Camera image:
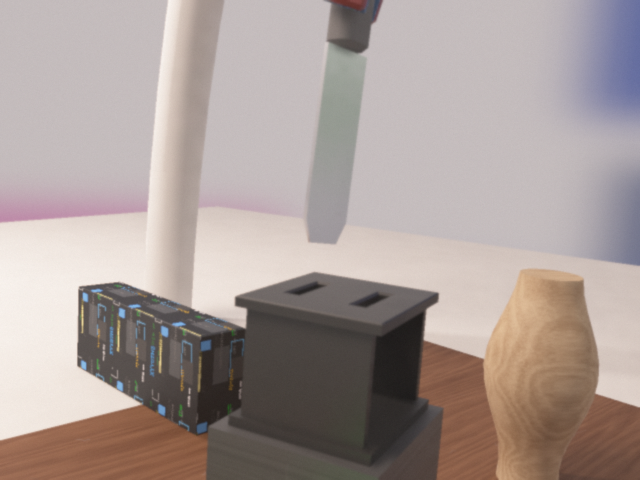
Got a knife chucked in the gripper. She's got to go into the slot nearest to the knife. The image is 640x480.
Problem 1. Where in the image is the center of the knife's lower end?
[322, 243]

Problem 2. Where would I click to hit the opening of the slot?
[308, 287]

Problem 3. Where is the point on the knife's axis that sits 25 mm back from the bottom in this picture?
[331, 172]

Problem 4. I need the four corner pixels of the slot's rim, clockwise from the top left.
[286, 292], [318, 281], [329, 283], [298, 294]

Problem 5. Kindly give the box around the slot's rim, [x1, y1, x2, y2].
[286, 281, 329, 294]

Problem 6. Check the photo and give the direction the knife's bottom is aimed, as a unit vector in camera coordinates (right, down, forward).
[-0.12, 0.99, 0.04]

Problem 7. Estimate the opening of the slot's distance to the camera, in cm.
24.2 cm

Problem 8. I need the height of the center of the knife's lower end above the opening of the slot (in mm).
16 mm

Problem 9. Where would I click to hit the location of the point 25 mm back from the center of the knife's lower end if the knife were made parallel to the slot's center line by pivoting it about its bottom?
[327, 172]

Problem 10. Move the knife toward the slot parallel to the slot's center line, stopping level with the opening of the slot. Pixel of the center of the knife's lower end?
[319, 286]

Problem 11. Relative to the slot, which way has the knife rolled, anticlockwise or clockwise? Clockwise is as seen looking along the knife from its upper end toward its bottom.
clockwise

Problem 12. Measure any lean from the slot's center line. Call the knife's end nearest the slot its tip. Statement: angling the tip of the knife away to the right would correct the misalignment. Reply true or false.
true

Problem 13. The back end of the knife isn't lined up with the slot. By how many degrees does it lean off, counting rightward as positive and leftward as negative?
+3°

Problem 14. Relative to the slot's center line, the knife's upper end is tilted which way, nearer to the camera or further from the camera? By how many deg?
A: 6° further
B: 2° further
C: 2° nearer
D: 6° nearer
A

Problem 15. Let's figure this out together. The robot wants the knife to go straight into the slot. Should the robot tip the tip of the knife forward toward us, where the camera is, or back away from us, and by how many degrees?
Back away from us, 6 degrees.

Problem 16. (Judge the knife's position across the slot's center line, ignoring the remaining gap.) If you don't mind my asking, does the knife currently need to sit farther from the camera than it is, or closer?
closer

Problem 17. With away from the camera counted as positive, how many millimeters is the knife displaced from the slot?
3 mm
